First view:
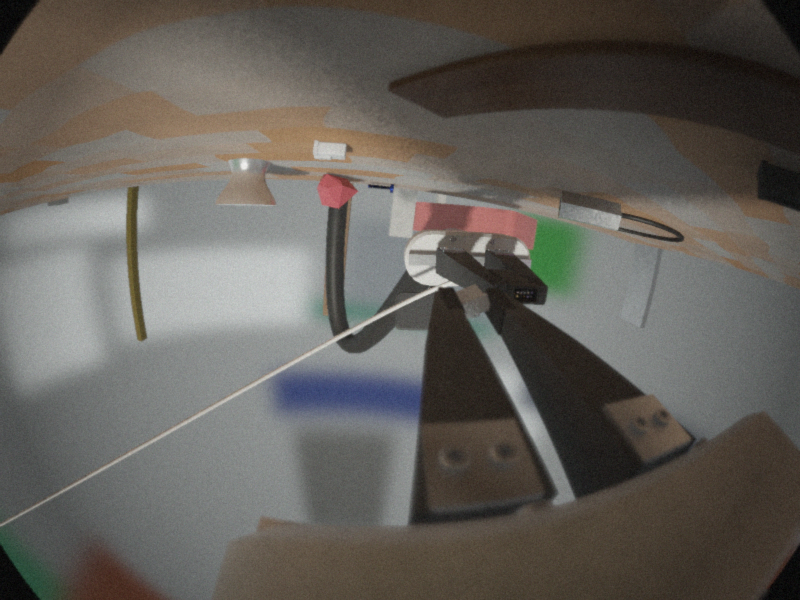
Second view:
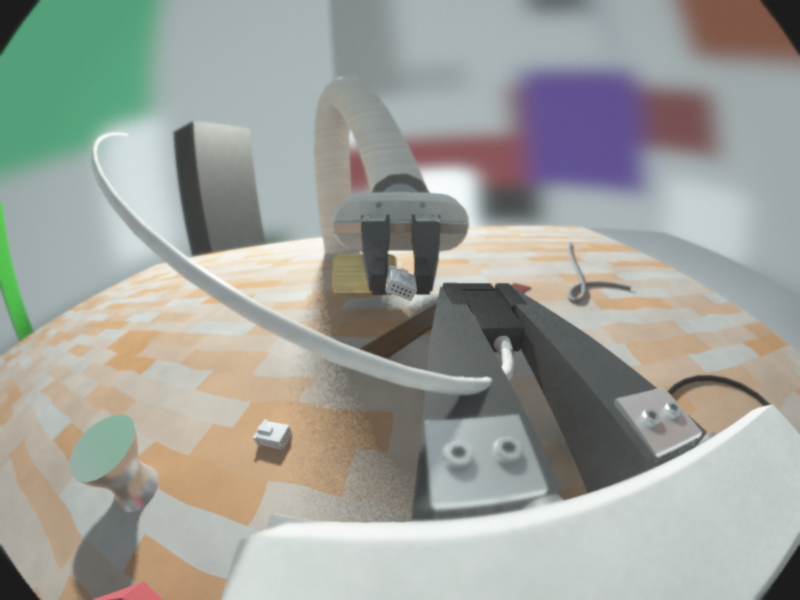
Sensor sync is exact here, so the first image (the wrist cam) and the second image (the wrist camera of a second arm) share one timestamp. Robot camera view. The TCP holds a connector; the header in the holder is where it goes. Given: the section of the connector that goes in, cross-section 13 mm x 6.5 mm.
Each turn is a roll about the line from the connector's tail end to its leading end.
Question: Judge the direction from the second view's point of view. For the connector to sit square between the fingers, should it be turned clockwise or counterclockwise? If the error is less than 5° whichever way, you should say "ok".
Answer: Counterclockwise
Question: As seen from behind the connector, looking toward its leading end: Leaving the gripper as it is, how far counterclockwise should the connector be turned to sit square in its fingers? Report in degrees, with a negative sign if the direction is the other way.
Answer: -23
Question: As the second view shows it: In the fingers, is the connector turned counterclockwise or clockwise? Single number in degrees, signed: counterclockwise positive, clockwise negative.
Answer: -23
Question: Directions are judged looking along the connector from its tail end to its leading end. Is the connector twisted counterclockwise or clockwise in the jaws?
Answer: Counterclockwise
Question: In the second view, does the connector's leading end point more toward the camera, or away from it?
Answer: Toward
